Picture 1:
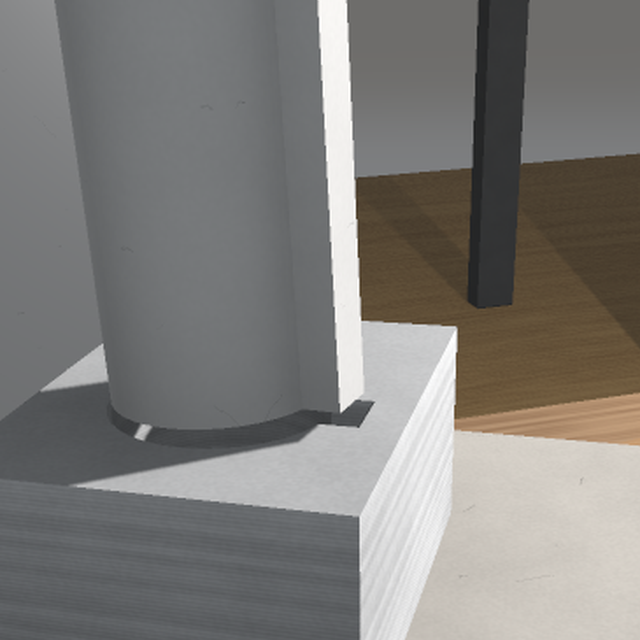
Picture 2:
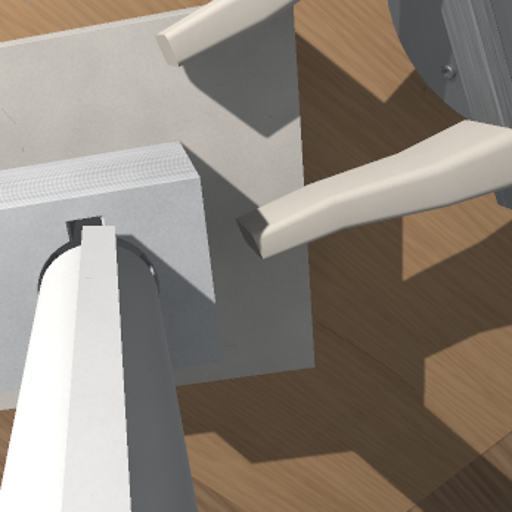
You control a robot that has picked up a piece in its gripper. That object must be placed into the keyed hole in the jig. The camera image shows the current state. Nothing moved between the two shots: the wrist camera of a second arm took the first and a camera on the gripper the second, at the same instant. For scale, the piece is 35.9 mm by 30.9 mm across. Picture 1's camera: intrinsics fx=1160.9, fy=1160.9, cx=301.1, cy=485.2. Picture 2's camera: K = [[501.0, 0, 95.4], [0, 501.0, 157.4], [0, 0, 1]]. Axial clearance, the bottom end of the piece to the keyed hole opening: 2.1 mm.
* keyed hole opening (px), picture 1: (221, 402)
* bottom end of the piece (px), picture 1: (220, 388)
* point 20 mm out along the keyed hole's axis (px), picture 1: (213, 264)
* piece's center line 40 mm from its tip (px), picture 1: (191, 93)
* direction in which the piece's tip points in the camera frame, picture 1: [0.06, 0.91, 0.42]
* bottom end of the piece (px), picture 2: (98, 295)
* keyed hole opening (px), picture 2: (98, 290)
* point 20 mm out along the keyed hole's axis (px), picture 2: (98, 338)
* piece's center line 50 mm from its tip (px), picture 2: (97, 470)
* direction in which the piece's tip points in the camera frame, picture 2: [0.01, -0.33, 0.94]
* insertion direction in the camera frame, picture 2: [0.01, -0.29, 0.96]
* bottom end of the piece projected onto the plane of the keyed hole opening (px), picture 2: (98, 290)
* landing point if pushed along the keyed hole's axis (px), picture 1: (221, 402)
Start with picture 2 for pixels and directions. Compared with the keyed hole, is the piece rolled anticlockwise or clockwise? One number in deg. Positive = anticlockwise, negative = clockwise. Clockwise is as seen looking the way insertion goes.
-10
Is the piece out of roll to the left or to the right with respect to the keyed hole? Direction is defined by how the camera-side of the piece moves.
right
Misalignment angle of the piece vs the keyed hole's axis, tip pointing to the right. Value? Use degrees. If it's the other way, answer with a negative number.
0
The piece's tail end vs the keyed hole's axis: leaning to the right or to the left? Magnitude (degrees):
0°
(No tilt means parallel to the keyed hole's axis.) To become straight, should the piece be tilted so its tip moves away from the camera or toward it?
It should be tilted so its tip moves away from the camera.
